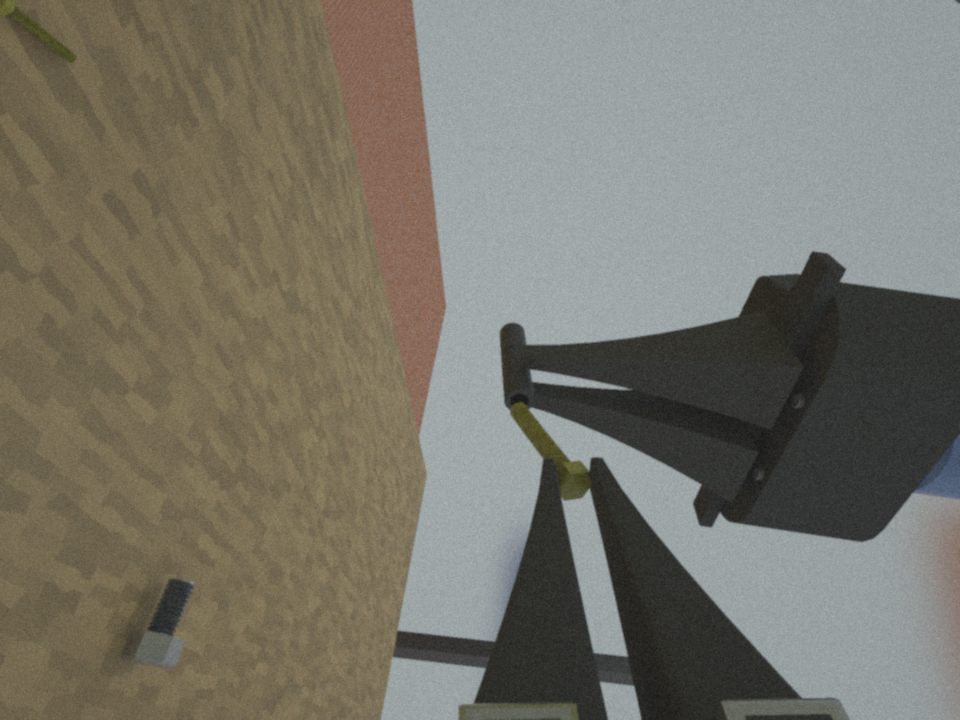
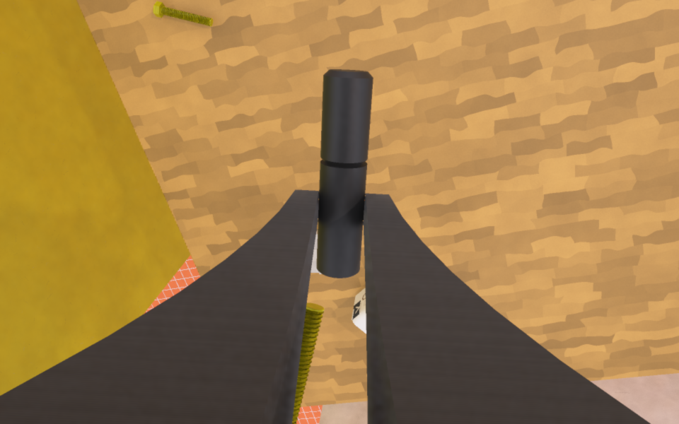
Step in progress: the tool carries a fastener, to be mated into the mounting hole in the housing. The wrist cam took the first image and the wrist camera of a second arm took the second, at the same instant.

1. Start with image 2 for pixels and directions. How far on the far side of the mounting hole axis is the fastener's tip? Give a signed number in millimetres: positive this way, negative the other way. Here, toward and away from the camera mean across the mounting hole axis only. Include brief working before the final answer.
Image 2: tip at [314, 306], mounting hole at [338, 268]
Image 1: tip at [517, 409], mounting hole at [519, 401]
Let g be the gap along the axis, d the offset away from image 2's camera, and s the offset to the right in image 2
s ≈ -5.8 mm
In image 2 it looks 10.1 mm out along the axis: 0.9 g - 0.44 d - 0.01 s = 10.1
In image 1 it looks -0.9 mm across the axis (right is positive): -0.97 d - 0.26 s = -0.9
Solving: g = 12.4 mm, d = 2.5 mm
Answer: 2.5

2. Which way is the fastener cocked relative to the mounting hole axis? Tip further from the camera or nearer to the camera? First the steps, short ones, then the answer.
Tip at [314, 306]
10 mm back along its center line: [305, 342]
If it were straight, that would be at [312, 338]
The difference has a component of 6.0 px nearer to the camera
At about 2.2 px/mm, that's 6.0 / 2.2 = 2.7 mm
Its back end leans asin(2.7 / 10) = 16° that way, so its tip points further from the camera
Answer: Further

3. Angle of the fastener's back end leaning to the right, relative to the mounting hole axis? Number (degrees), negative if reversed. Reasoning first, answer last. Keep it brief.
Tip at [314, 306]
10 mm back along its center line: [305, 342]
If it were straight, that would be at [312, 338]
The difference has a component of 7.2 px to the left
At about 3.72 px/mm, that's 7.2 / 3.72 = 1.9 mm
Its back end leans asin(1.9 / 10) = 11° that way, so its tip points to the right
Answer: -11

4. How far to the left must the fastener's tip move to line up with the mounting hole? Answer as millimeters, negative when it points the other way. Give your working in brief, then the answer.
Tip at [314, 306], mounting hole at [338, 268]
Gap along the axis ≈ 12.4 mm
Pushed straight in, it lands at [315, 263]
Its miss has a component of 22.8 px to the left
Scale that way ≈ 3.94 px/mm
Offset = 22.8 / 3.94 = 5.8 mm
Answer: -5.8
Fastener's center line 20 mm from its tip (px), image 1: [542, 441]
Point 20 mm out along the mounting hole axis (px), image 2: [334, 336]
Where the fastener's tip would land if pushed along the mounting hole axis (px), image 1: [515, 387]
